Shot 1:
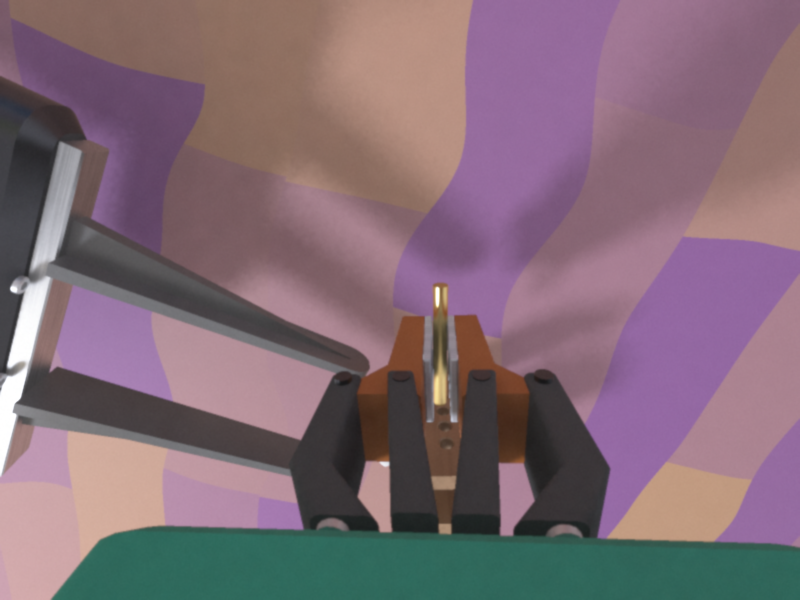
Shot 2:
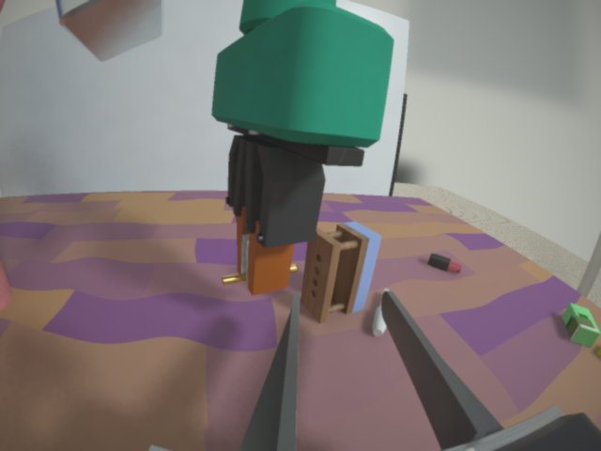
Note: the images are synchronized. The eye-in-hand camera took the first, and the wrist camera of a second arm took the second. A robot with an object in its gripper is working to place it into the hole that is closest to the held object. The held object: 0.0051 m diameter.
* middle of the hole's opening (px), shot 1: (446, 442)
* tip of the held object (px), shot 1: (439, 404)
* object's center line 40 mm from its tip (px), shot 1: (440, 307)
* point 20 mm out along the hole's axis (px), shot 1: (446, 400)
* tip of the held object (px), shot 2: (297, 267)
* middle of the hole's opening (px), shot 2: (318, 258)
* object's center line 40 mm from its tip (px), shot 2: (236, 278)
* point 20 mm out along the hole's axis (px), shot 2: (291, 264)
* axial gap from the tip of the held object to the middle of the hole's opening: 1.7 cm
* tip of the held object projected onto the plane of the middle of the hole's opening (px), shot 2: (319, 262)
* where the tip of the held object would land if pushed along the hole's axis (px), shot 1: (440, 439)

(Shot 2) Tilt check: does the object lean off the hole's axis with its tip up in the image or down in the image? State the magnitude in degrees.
0 degrees

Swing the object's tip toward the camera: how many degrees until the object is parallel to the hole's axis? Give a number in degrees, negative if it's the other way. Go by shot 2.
-1

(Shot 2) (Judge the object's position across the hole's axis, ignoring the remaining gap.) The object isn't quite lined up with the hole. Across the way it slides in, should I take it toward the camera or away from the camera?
away

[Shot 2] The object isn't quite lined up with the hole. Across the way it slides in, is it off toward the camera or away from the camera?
toward
